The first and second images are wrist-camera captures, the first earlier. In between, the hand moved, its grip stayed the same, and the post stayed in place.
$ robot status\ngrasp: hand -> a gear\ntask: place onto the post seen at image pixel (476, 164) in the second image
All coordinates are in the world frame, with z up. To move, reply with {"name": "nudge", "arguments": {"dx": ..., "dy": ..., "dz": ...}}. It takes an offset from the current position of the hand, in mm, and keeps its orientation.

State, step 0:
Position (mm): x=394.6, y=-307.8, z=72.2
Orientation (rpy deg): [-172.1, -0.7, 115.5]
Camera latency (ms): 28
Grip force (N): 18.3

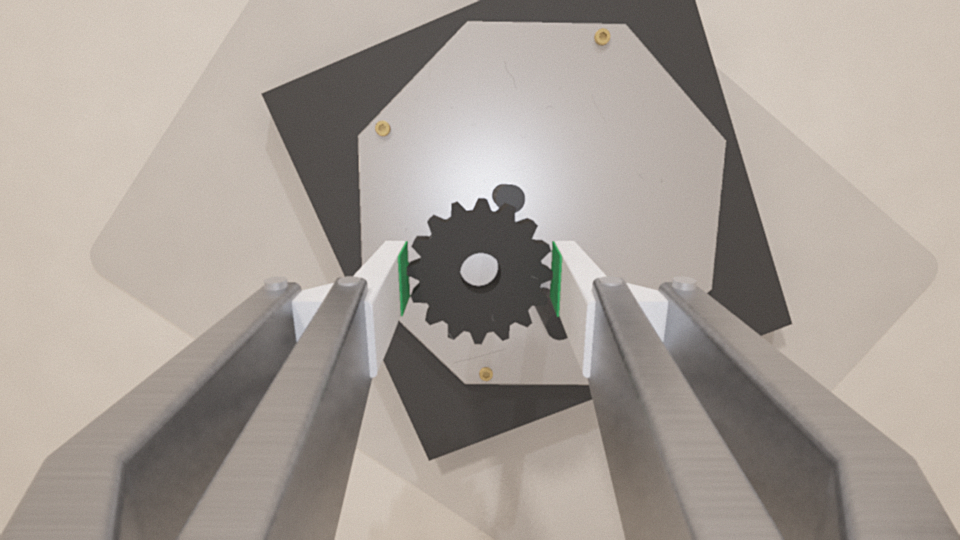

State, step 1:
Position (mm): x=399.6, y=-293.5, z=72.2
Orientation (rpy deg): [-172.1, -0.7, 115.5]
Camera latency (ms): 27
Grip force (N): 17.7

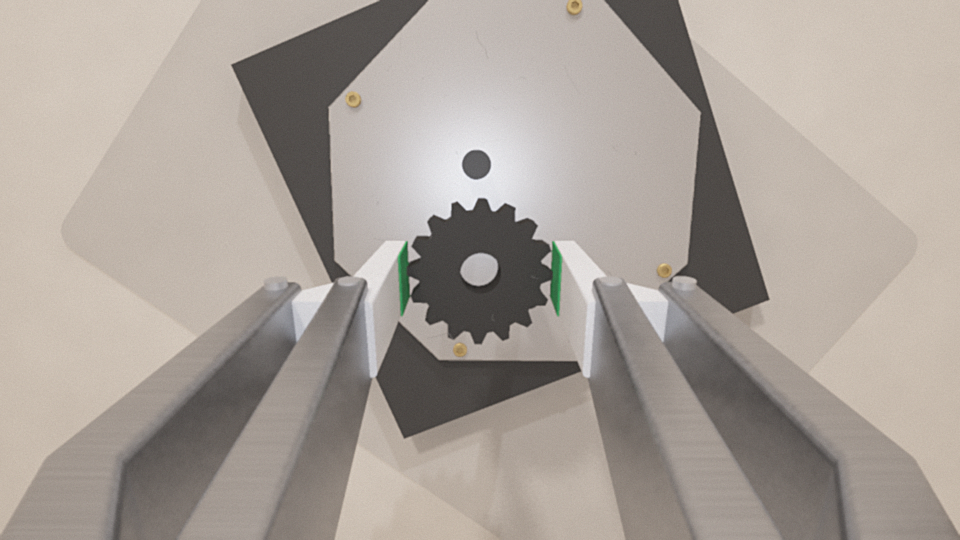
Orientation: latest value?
[-172.1, -0.7, 115.5]

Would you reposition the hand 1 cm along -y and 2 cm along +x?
{"name": "nudge", "arguments": {"dx": 20.0, "dy": -10.0, "dz": 0.0}}
